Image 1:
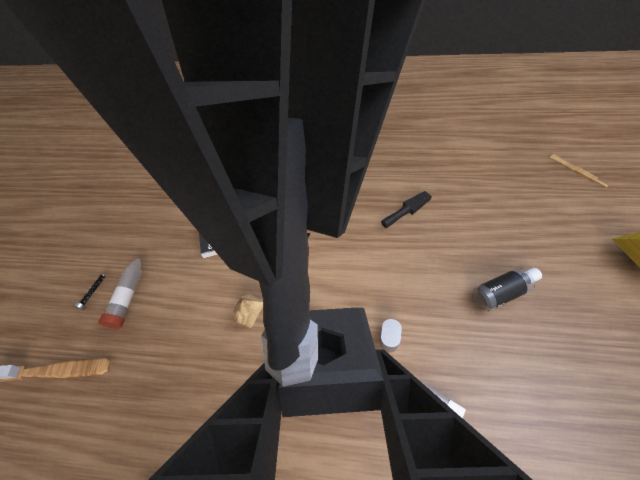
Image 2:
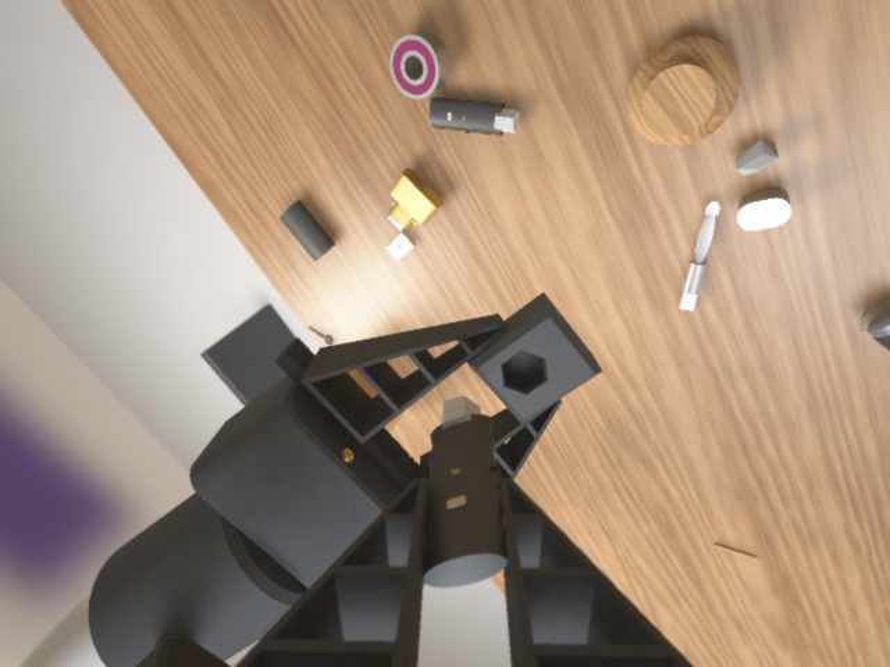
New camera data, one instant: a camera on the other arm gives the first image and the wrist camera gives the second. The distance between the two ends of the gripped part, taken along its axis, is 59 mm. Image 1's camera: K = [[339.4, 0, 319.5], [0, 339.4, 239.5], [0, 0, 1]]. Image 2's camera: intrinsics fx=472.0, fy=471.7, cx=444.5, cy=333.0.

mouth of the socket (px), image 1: [322, 345]
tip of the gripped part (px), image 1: [292, 366]
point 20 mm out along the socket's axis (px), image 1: [320, 296]
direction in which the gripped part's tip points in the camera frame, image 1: [0.01, 0.89, 0.45]
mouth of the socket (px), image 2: [524, 372]
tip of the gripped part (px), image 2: [460, 412]
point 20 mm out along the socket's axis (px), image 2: [532, 403]
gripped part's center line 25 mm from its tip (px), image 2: [461, 463]
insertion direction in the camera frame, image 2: [0.03, -0.39, 0.92]
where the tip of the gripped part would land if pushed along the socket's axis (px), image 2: [460, 390]
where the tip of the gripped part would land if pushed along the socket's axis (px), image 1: [296, 403]
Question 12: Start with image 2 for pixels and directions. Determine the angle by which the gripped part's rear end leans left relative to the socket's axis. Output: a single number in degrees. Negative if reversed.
-0.7
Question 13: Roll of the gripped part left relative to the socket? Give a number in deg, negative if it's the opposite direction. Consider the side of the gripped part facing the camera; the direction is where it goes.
-18.3
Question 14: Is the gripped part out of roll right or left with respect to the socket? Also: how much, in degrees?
18.3° right
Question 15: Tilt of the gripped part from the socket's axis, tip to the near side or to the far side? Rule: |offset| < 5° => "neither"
neither
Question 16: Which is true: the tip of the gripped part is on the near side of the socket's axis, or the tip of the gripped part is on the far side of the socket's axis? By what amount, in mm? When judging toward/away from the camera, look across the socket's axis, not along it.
4 mm to the far side
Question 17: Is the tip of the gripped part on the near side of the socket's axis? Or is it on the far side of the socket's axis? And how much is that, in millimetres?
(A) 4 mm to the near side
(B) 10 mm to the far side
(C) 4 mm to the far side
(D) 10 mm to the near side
C
